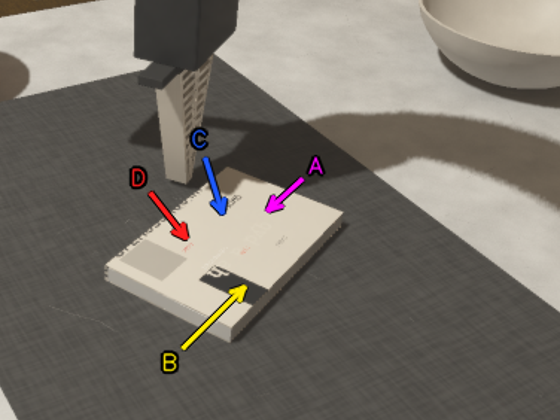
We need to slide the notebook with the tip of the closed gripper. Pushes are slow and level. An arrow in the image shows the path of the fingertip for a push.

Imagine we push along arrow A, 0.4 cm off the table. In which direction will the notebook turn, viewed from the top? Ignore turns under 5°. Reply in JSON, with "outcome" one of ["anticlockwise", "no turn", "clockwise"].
{"outcome": "no turn"}
